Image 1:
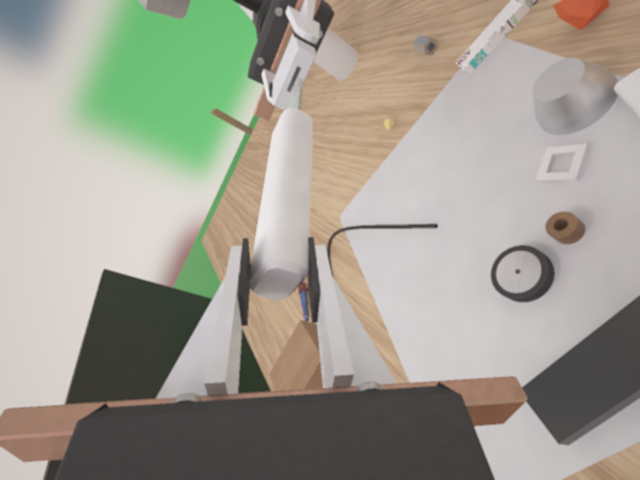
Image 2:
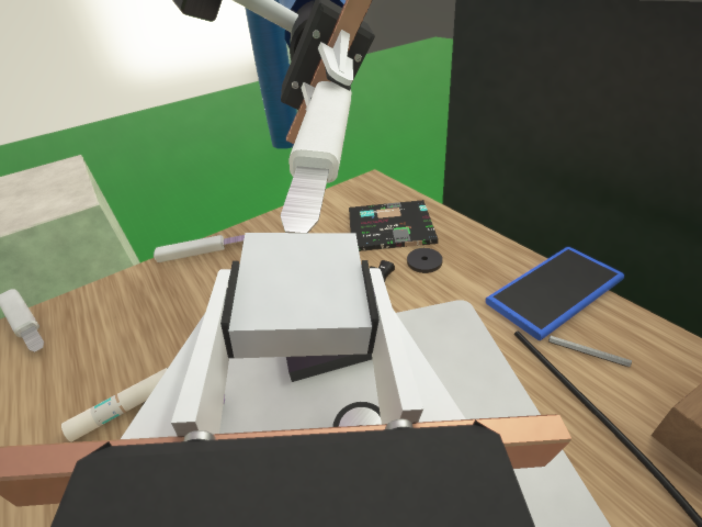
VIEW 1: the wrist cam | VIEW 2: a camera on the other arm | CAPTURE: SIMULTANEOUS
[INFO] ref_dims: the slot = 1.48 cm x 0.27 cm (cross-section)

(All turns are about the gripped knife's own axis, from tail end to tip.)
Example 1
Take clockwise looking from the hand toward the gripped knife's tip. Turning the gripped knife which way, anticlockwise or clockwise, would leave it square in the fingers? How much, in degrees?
anticlockwise, 24°
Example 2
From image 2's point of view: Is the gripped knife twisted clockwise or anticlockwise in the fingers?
anticlockwise
